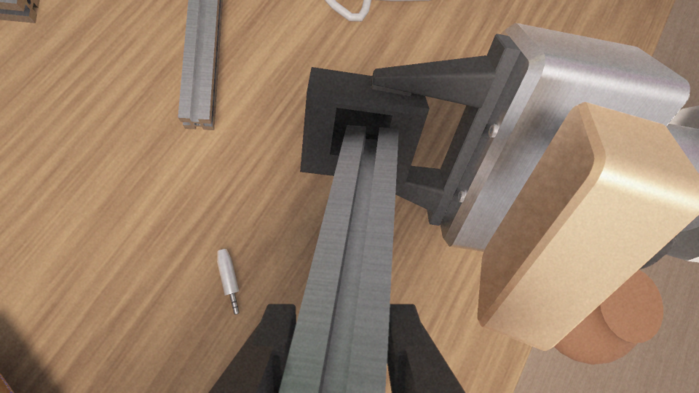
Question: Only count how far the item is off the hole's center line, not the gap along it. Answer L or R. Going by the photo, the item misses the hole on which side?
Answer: R

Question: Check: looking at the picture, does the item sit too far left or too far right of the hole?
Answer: Too far right

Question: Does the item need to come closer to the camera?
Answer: Yes.

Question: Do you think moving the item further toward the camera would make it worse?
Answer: No

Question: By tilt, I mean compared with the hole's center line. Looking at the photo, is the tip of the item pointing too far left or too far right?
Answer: It's pointing too far right.

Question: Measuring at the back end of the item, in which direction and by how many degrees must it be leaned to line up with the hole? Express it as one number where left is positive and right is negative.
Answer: -7°

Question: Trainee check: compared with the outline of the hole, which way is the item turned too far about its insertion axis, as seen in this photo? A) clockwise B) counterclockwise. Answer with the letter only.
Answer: B
